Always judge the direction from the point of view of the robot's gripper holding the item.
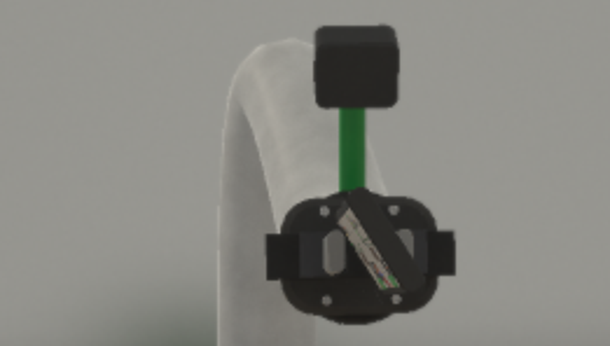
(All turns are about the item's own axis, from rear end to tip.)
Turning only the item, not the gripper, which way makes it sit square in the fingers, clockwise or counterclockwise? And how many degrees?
31.5° counterclockwise
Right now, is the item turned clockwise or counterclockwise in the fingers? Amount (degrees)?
31.5° clockwise
